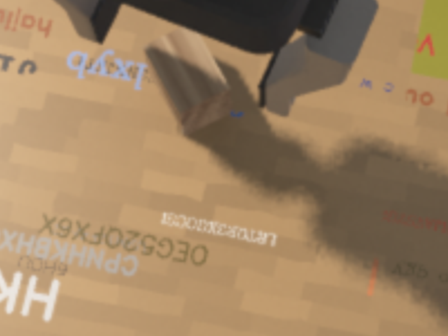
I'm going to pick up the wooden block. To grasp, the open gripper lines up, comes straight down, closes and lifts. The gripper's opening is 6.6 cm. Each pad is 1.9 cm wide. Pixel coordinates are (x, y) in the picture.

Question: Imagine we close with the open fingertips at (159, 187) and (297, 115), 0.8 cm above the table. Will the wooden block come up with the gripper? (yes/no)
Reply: no
